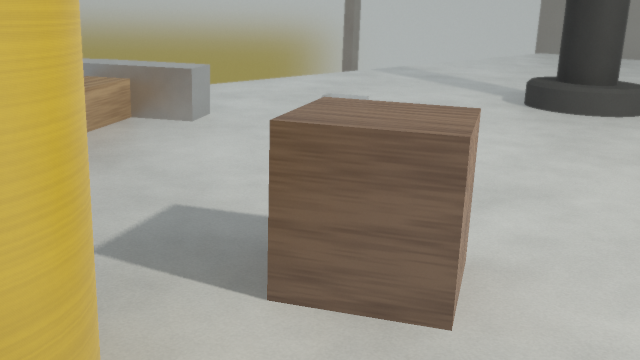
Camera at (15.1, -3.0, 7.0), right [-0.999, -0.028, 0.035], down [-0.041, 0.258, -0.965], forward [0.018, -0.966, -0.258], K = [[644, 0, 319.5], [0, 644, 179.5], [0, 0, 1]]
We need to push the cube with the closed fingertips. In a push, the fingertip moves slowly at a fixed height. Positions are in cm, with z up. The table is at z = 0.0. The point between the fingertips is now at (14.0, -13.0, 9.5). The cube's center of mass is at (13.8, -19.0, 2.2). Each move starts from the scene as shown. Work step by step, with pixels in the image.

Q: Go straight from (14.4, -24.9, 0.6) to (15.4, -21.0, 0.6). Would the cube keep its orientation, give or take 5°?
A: Center of mass: (379, 199)
Path: (351, 194) to (318, 229)
Looking along the push, its line passes 2.0 cm right of the center of mass.
Pushing on the right turns it counterclockwise.
Answer: No.

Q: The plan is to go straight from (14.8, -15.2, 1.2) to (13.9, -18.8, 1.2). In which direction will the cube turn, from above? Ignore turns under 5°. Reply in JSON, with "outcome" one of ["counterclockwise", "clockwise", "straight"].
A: Center of mass: (379, 199)
Path: (338, 299) to (374, 241)
The line of the push goes through the center of mass.
That leaves almost no lever to turn it.
Answer: {"outcome": "straight"}

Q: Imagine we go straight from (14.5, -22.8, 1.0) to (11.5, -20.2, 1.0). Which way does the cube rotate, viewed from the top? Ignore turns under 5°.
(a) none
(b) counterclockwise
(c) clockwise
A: Center of mass: (379, 199)
Path: (348, 201) to (458, 232)
Looking along the push, its line passes 2.5 cm left of the center of mass.
Pushing on the left turns it clockwise.
Answer: c

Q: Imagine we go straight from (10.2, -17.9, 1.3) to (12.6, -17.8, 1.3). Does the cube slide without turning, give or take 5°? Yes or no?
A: Center of mass: (379, 199)
Path: (530, 253) to (430, 250)
Looking along the push, its line passes 1.2 cm left of the center of mass.
Pushing on the left turns it clockwise.
Answer: No

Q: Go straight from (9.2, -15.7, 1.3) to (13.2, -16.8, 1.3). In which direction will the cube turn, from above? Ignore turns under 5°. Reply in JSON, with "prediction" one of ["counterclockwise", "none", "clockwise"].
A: Center of mass: (379, 199)
Path: (603, 294) to (409, 267)
Looking along the push, its line passes 2.0 cm left of the center of mass.
Pushing on the left turns it clockwise.
Answer: {"prediction": "clockwise"}
